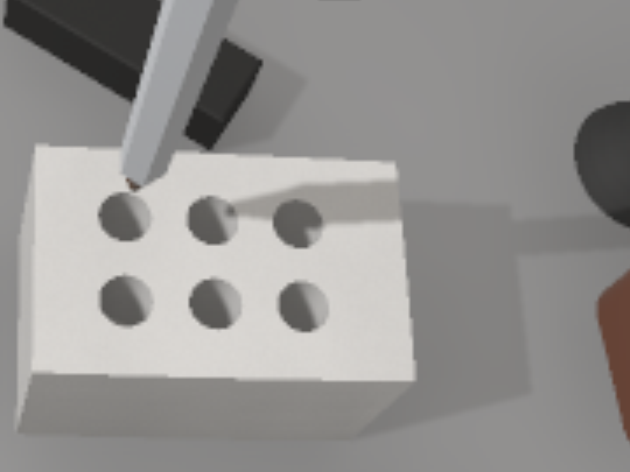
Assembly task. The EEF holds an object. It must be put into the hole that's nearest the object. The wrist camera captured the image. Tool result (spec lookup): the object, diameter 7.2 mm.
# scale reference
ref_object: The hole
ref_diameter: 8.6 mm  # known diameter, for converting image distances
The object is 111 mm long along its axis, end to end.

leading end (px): (132, 190)
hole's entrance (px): (125, 216)
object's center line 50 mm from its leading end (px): (171, 82)
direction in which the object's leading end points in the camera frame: [0.01, 0.25, 0.97]
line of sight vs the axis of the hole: 25°
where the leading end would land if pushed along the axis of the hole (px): (119, 228)
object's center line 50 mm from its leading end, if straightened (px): (190, 16)
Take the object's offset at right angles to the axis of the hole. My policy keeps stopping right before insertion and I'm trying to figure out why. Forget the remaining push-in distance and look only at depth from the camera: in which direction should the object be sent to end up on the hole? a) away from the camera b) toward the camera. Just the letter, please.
a
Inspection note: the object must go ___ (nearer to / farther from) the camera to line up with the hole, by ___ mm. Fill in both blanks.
Farther from, 2.3 mm
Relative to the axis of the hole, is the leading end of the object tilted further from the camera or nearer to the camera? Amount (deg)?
further, 10°
